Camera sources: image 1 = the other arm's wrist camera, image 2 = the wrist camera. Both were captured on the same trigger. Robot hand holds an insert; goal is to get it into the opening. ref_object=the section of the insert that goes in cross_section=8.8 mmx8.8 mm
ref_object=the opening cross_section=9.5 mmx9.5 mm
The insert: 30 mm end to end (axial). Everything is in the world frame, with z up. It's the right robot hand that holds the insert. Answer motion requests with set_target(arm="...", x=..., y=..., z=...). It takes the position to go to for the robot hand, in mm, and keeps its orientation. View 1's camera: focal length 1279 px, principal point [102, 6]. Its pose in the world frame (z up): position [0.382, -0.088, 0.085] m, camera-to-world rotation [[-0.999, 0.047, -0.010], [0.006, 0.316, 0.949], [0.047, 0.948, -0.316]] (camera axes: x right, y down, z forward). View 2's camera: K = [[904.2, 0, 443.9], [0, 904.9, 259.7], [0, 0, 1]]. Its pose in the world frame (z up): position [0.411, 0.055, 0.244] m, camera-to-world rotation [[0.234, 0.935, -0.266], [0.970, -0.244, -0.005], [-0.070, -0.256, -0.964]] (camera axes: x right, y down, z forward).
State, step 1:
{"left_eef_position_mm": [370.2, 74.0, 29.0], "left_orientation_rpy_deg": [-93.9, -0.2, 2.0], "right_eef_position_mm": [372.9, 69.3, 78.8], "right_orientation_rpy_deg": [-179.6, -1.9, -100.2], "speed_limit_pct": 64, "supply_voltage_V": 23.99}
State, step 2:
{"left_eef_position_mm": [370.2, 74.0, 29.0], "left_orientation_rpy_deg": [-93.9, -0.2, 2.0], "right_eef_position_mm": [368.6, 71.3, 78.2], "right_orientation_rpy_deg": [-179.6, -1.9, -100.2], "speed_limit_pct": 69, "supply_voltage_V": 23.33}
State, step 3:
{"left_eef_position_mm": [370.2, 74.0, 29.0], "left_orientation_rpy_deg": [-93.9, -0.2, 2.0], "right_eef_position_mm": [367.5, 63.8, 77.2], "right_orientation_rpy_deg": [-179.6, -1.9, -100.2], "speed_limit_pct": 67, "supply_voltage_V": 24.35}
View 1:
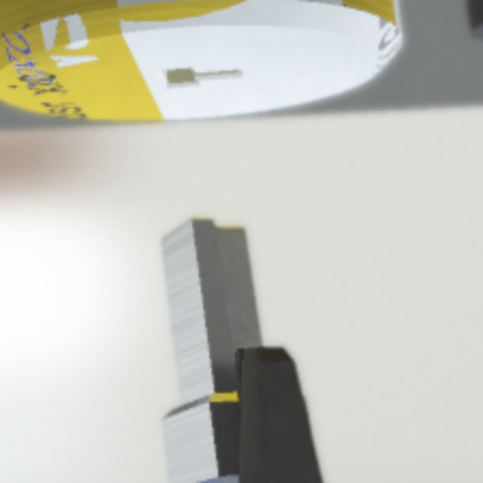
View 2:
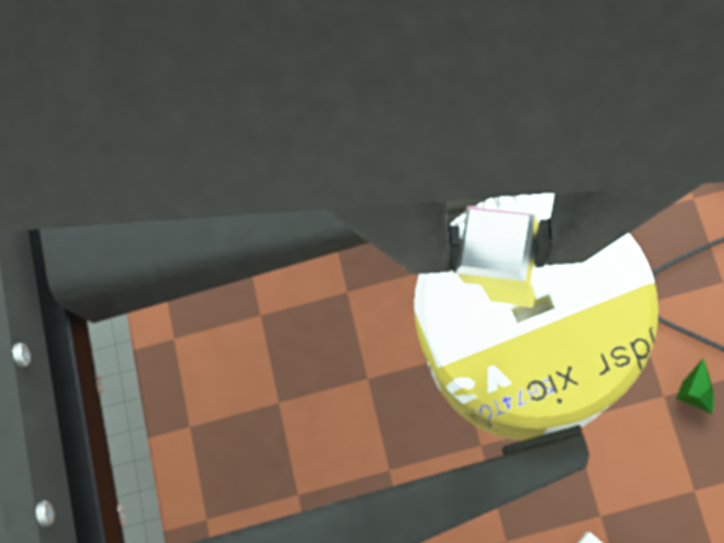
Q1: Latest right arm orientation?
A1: [-179.6, -1.9, -100.2]
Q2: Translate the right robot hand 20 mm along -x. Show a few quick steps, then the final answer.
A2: Now at [367.5, 63.8, 77.2]
Move by [-20.0, 0.0, 0.0]
x: 367.5 - 20.0 = 347.5
y: 63.8 + 0.0 = 63.8
z: 77.2 + 0.0 = 77.2
So: set_target(arm="right", x=347.5, y=63.8, z=77.2)
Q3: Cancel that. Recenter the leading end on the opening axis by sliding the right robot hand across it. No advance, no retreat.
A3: set_target(arm="right", x=366.6, y=67.8, z=77.1)
